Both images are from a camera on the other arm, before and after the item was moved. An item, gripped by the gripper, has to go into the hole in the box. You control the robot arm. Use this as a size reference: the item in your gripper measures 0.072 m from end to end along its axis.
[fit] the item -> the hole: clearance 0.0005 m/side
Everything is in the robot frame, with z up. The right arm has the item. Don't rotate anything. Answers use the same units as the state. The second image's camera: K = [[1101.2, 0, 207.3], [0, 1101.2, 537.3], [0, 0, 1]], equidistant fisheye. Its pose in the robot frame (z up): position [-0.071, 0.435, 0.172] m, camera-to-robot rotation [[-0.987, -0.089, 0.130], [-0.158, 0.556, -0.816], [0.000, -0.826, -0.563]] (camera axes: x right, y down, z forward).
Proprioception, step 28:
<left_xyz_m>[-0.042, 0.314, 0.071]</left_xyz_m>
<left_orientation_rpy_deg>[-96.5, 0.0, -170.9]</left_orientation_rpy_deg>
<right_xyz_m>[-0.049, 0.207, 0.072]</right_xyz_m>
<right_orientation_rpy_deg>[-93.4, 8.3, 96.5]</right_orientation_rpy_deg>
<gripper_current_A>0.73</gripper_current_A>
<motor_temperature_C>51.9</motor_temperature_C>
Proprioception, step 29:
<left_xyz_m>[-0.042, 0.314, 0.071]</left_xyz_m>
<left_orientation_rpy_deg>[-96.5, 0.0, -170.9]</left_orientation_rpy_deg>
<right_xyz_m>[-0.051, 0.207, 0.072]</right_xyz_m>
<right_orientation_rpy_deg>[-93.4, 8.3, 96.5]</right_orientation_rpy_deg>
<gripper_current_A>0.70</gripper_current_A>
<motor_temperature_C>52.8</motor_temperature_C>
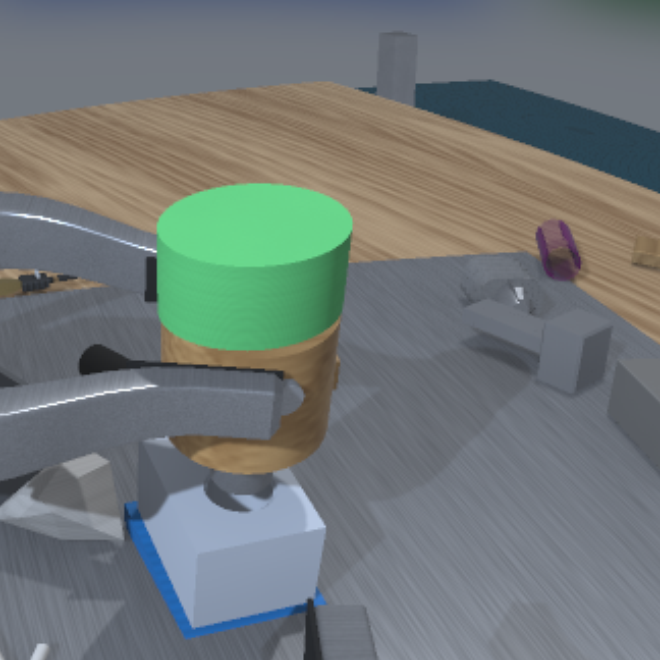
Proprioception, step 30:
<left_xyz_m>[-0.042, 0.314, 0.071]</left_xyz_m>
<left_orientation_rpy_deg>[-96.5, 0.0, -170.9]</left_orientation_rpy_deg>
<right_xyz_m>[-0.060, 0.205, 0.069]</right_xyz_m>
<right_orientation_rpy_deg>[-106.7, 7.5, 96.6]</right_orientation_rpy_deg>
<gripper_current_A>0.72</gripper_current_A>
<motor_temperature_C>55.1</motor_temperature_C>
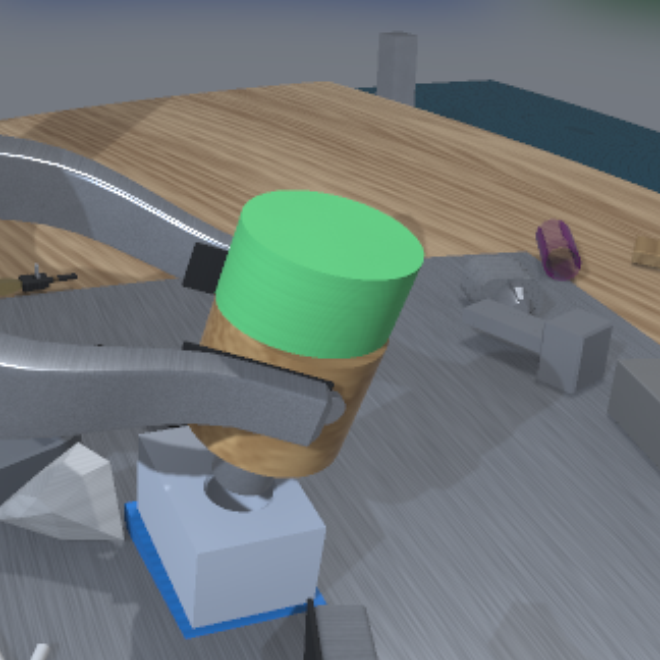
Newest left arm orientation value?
[-96.5, 0.0, -170.9]
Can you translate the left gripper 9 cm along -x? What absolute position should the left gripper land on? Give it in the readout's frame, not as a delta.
[-0.132, 0.314, 0.071]
